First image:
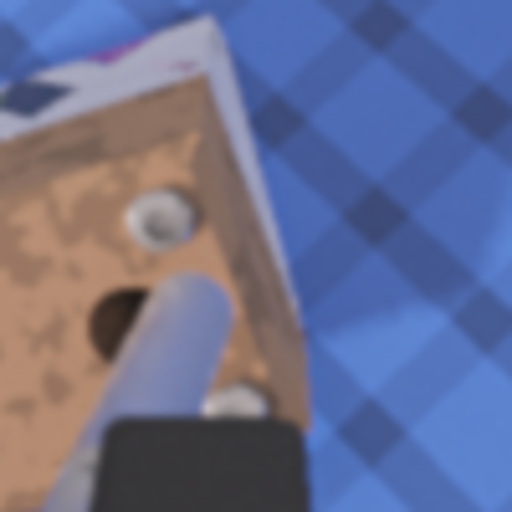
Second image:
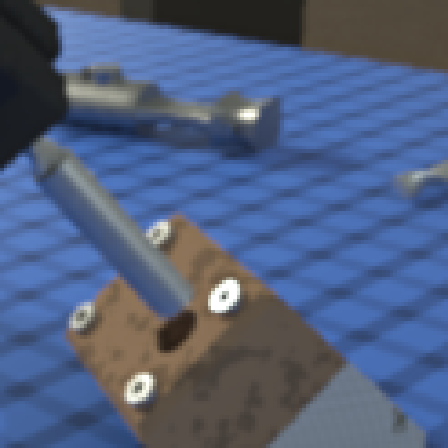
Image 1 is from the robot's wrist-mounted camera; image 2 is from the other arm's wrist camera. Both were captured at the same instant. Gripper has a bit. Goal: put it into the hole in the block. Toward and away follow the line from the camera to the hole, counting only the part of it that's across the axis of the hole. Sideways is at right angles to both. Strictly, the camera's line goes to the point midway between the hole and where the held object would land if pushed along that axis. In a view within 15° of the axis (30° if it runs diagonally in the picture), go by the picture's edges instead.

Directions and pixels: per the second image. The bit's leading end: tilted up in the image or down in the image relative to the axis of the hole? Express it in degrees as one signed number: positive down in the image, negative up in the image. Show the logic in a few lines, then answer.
Leading end at x=177, y=304
30 mm back along its center line: x=49, y=162
If it were straight, that would be at x=39, y=183
The difference has a component of 22.2 px up in the image
At about 7.12 px/mm, that's 22.2 / 7.12 = 3.1 mm
Its back end leans asin(3.1 / 30) = 6° that way, so its leading end points down in the image
Answer: +6
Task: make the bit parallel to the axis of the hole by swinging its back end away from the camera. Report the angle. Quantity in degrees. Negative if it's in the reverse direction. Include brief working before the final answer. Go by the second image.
If it were straight, the bit would be seen about 58° from end-on
It's seen about 64° from end-on
Its back end leans 64 - 58 = 6° away from the camera, so its leading end points towards the camera
Answer: -6
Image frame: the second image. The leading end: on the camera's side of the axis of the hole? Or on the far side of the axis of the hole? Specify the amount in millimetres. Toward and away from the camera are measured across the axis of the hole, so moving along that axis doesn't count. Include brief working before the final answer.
The second image: leading end at x=177, y=304, hole at x=175, y=331
The first image: leading end at x=191, y=309, hole at x=134, y=329
Let g be the gap along the axis, d the offset away from the second image's camera, and s the offset downward in the second image
s ≈ -3.2 mm
In the second image it looks 2.4 mm out along the axis: 0.84 g + 0.54 d + 0.01 s = 2.4
In the first image it looks 4.4 mm across the axis (right is positive): -0.86 d + 0.52 s = 4.4
Solving: g = 7.4 mm, d = -7.1 mm
Answer: camera's side, 7.1 mm
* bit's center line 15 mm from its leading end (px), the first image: x=156, y=392
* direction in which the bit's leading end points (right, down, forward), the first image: [0.17, -0.26, 0.95]
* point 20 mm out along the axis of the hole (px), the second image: x=90, y=257
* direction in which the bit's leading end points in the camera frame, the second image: [0.65, 0.69, 0.33]
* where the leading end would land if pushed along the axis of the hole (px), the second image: x=208, y=332
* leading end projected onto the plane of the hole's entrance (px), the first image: x=194, y=271
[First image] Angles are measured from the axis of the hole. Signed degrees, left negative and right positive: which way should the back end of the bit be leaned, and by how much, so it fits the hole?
+8°
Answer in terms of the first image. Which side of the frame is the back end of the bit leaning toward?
Left
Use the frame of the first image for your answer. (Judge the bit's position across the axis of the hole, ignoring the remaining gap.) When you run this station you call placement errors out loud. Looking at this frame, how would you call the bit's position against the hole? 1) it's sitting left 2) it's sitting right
2
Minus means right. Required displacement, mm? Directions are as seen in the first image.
4.6 mm
